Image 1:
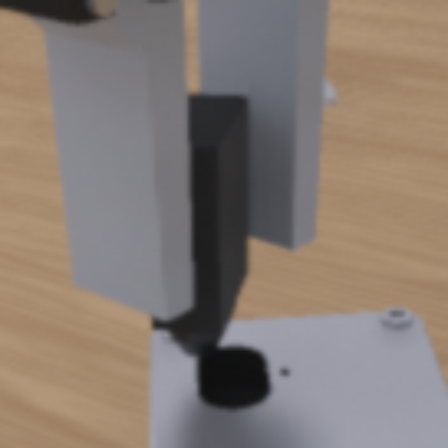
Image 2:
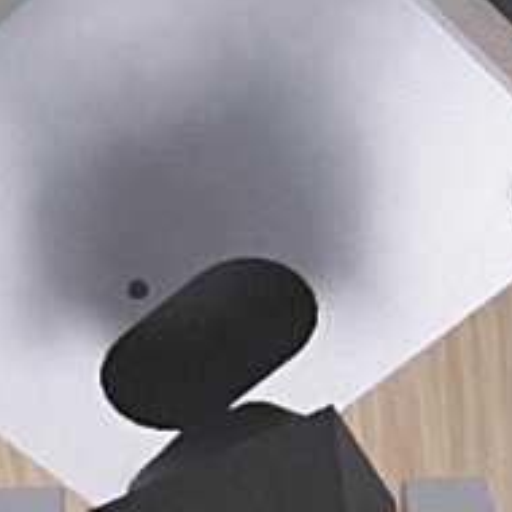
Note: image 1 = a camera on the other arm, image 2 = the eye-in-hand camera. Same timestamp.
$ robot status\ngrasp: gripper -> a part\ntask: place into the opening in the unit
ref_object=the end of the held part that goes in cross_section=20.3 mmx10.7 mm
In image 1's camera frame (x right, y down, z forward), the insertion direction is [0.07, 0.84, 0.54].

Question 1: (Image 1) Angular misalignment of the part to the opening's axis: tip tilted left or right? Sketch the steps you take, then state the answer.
Tip at [203, 342]
30 mm back along its center line: [199, 192]
If it were straight, that would be at [194, 193]
The difference has a component of 5.3 px right
At about 5.8 px/mm, that's 5.3 / 5.8 = 0.9 mm
Its back end leans asin(0.9 / 30) = 2° that way, so its tip points left
Answer: Left
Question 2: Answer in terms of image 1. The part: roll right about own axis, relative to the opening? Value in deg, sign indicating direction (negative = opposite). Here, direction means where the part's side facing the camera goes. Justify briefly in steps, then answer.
Across its tip, its midline runs from [186, 341] to [219, 344]
Matched to the opening, that would run from [186, 343] to [219, 341]
So it's rolled about 15° left
Answer: -15
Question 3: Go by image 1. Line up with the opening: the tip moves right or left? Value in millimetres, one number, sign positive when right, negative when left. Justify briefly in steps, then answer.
Tip at [203, 342], opening at [233, 376]
Gap along the axis ≈ 6.1 mm
Pushed straight in, it lands at [204, 370]
Its miss has a component of 28.1 px left
Scale that way ≈ 5.36 px/mm
Offset = 28.1 / 5.36 = 5.2 mm
Answer: 5.2
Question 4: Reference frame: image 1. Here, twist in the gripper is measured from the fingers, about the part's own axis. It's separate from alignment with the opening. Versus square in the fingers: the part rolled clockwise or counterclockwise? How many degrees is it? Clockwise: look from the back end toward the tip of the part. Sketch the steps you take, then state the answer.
Across its tip, its midline runs from [186, 341] to [219, 344]
Square in the fingers, that would run from [190, 337] to [215, 347]
So it's rolled about 28° counterclockwise
Answer: Counterclockwise, 28 deg
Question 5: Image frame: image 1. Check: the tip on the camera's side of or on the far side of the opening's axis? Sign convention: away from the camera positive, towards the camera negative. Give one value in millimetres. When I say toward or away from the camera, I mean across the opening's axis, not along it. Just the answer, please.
2.5
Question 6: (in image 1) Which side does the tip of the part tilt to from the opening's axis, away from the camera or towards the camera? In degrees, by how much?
Towards, 1 deg
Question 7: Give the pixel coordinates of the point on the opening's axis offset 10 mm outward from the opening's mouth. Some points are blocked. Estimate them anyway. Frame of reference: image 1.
[231, 329]
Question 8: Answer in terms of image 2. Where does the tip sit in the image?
[230, 438]
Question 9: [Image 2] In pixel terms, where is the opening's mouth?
[208, 346]
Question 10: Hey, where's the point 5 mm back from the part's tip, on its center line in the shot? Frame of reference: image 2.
[232, 477]
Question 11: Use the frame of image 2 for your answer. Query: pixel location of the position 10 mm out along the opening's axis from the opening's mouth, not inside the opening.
[214, 420]
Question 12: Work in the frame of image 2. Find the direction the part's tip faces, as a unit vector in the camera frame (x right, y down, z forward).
[-0.03, -0.39, 0.92]
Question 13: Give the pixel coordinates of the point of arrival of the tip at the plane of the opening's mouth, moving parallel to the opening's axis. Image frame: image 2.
[226, 392]
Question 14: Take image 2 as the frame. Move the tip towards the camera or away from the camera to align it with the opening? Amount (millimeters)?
Towards, 5.7 mm
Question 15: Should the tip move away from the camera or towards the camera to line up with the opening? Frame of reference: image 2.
Towards
